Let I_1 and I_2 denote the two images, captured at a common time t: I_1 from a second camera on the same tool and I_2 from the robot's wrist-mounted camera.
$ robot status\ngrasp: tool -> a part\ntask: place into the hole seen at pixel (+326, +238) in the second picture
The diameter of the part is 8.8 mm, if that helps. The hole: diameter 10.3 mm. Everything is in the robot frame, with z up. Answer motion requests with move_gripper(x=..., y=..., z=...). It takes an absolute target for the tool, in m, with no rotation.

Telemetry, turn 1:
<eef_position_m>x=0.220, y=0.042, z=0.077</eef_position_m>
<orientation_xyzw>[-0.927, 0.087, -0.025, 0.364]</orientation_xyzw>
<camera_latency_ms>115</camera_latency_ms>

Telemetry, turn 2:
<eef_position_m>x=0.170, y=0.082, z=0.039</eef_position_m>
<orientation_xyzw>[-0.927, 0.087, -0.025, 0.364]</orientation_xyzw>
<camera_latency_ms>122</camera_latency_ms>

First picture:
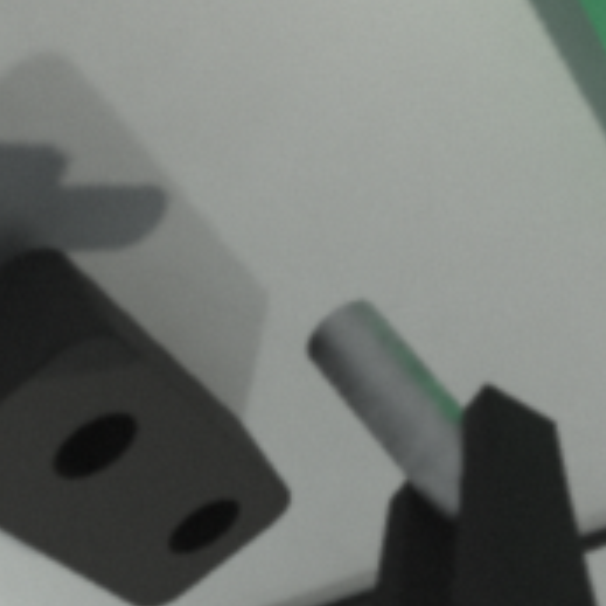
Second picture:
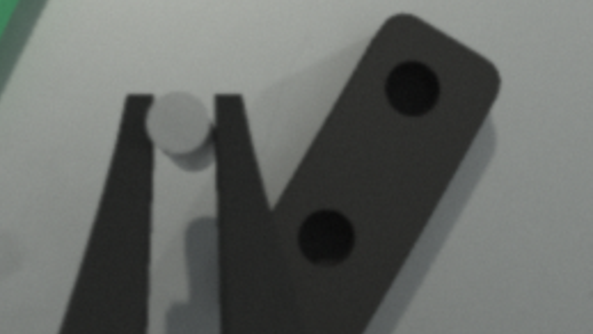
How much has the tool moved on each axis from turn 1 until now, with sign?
x=-0.050, y=0.040, z=-0.038
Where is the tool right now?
x=0.170, y=0.082, z=0.039
